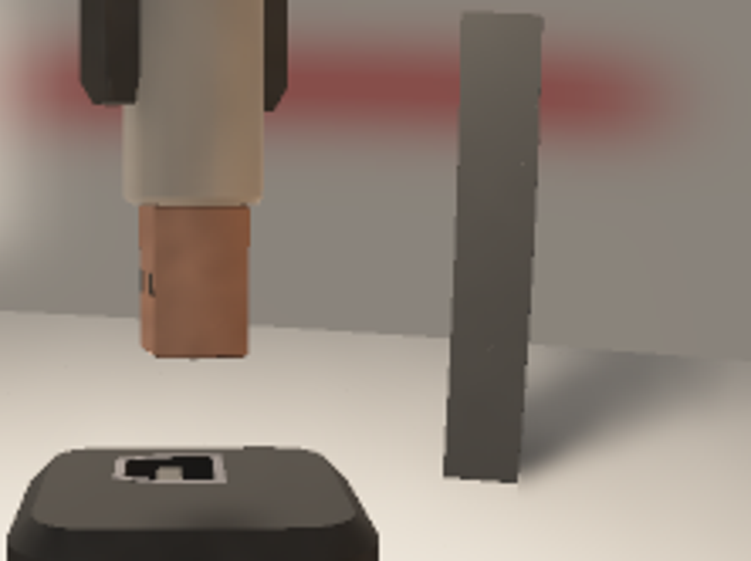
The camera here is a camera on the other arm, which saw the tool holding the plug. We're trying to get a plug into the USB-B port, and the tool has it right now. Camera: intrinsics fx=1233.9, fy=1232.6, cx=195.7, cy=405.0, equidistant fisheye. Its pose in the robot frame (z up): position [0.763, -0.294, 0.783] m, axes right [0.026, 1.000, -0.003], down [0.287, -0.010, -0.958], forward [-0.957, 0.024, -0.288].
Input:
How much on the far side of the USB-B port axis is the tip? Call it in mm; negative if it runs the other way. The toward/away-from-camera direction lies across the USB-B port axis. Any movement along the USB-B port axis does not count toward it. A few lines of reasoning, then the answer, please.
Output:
Tip at (191, 352), USB-B port at (169, 468)
Gap along the axis ≈ 11.1 mm
Pushed straight in, it lands at (191, 484)
Its miss has a component of 16.2 px nearer to the camera
Scale that way ≈ 2.89 px/mm
Offset = 16.2 / 2.89 = 5.6 mm
=> -5.6
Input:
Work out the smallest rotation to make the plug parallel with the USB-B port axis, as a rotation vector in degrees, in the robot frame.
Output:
[0, 0, 0]
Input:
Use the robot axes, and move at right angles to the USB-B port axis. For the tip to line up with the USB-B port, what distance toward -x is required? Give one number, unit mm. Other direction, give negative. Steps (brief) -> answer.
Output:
Move to the right ≈ -1.9 mm, along [0.01, 1.00, -0.01]
Move further from the camera ≈ 5.6 mm, along [-0.99, 0.01, -0.10]
x: -1.9 × 0.01 + 5.6 × -0.99 = -5.6 mm
=> 5.6
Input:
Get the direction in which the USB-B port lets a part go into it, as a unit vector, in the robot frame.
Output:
[0.10, -0.01, -0.99]
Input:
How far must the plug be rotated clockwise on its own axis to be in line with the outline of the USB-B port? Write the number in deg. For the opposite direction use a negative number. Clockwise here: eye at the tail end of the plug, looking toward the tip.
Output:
13
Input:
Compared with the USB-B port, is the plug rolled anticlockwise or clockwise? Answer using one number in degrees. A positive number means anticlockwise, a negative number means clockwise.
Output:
13
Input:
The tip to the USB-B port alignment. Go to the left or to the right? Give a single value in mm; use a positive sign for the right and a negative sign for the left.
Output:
-1.9
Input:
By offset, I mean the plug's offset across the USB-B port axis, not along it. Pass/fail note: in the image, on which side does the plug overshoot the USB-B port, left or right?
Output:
Right
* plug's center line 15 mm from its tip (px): (191, 165)
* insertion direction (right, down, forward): [0.00, 0.98, 0.19]
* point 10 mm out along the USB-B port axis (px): (168, 354)
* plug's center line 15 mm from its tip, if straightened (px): (191, 165)
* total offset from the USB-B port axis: 5.9 mm
